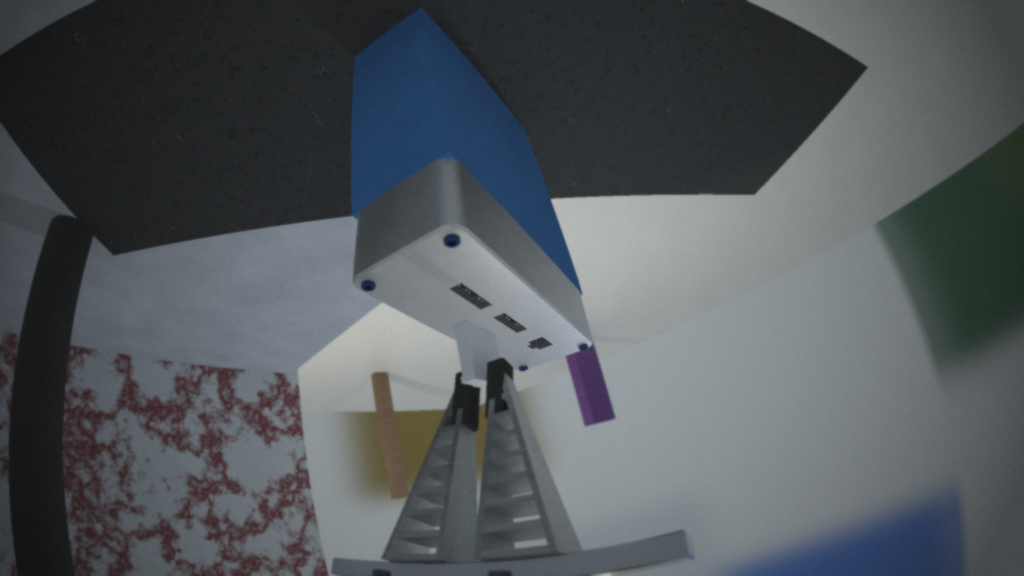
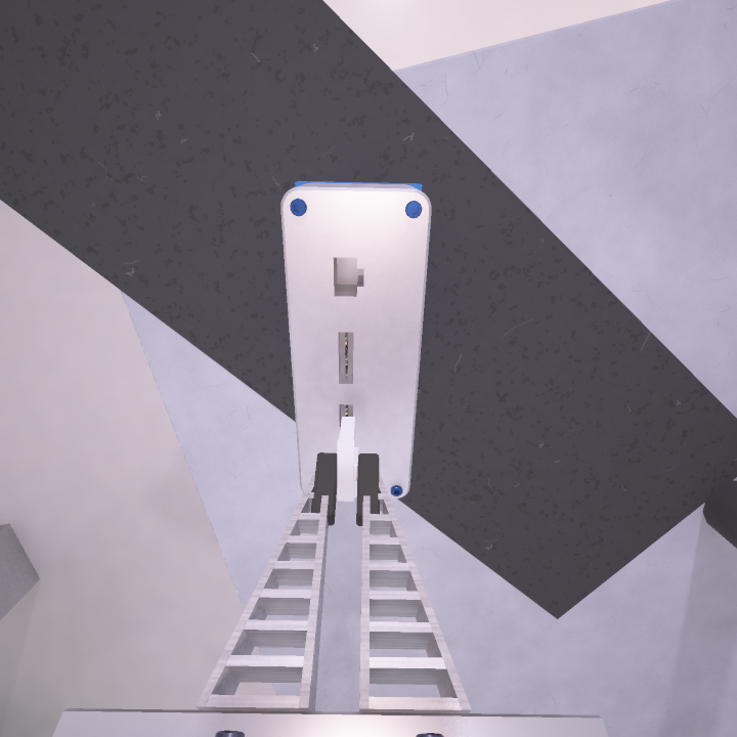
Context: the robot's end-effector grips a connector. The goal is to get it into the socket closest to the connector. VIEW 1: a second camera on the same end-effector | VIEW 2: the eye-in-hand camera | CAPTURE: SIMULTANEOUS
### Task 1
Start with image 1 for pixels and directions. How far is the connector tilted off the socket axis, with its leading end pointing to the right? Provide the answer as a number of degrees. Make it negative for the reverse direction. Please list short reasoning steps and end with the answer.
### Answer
Leading end at (475, 328)
10 mm back along its center line: (480, 356)
If it were straight, that would be at (478, 355)
The difference has a component of 1.8 px to the right
At about 3.04 px/mm, that's 1.8 / 3.04 = 0.6 mm
Its tail end leans asin(0.6 / 10) = 3° that way, so its leading end points to the left
=> -3
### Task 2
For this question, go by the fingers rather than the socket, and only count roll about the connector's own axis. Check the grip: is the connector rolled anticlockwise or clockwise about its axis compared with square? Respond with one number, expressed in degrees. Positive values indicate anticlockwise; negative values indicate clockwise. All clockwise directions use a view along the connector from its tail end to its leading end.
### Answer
0
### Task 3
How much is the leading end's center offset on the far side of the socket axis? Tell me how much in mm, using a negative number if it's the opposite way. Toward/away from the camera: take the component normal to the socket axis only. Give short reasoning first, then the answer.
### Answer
Image 1: leading end at (475, 328), socket at (471, 297)
Image 2: leading end at (348, 440), socket at (346, 427)
Let g be the gap along the axis, d the offset away from image 1's camera, and s the offset to the right in image 1
s ≈ -0.2 mm
In image 1 it looks 10.6 mm out along the axis: 0.86 g + 0.51 d = 10.6
In image 2 it looks 4.7 mm out along the axis: 0.56 g - 0.74 d - 0.37 s = 4.7
Solving: g = 11.1 mm, d = 2.1 mm
=> 2.1
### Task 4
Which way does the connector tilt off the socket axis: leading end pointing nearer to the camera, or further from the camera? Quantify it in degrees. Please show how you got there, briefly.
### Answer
Leading end at (475, 328)
10 mm back along its center line: (480, 356)
If it were straight, that would be at (478, 355)
The difference has a component of 1.2 px further from the camera
At about 1.17 px/mm, that's 1.2 / 1.17 = 1.0 mm
Its tail end leans asin(1.0 / 10) = 6° that way, so its leading end points nearer to the camera
=> nearer, 6°
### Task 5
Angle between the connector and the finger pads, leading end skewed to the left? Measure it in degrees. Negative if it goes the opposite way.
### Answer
0
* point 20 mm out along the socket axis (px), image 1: (478, 349)
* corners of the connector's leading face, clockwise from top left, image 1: (453, 324), (464, 319), (494, 331), (483, 336)
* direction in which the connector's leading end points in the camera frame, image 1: [-0.20, -0.87, 0.44]
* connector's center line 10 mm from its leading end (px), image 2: (347, 456)
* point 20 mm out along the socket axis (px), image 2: (343, 461)
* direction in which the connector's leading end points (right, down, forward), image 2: [0.00, -0.33, 0.94]
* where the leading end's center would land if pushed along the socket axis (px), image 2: (349, 423)
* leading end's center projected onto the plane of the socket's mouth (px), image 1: (471, 300)
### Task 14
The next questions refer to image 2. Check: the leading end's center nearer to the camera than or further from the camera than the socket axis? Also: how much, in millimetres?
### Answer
nearer, 1.9 mm
